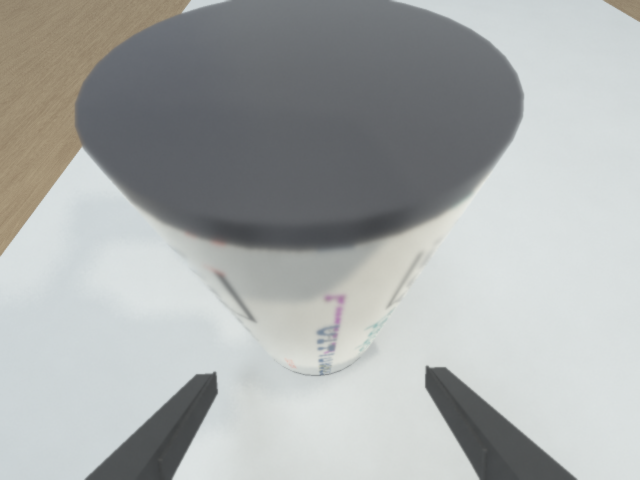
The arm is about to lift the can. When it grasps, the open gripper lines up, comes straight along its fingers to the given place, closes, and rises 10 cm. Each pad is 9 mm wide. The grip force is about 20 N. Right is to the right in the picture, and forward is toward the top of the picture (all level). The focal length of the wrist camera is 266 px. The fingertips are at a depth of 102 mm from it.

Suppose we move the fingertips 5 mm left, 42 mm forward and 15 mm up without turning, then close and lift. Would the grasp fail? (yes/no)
no

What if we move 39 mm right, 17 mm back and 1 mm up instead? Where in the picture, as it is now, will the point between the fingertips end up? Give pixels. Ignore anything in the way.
(434, 434)

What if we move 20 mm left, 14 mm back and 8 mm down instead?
(267, 423)
